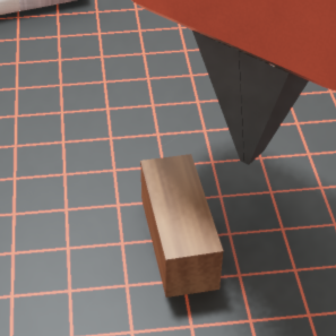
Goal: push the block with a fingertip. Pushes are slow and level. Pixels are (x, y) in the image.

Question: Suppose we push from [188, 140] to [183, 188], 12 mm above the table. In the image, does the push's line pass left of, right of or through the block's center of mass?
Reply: Through it

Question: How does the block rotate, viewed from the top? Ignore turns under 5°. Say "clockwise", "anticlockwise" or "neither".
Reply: neither
